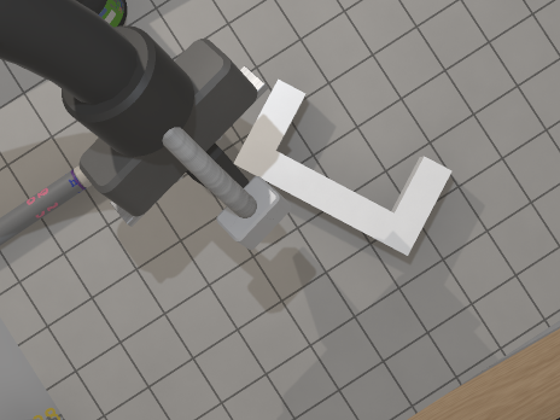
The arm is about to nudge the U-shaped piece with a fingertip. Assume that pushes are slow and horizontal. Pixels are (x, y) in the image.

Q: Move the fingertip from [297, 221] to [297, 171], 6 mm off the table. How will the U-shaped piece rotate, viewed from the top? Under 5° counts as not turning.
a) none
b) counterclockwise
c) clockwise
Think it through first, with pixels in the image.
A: In the image, it goes mostly up.
The center of mass is at [335, 179].
The push's line passes left of the center of mass.
Pushing up, left of the center of mass, turns it clockwise.
Answer: c
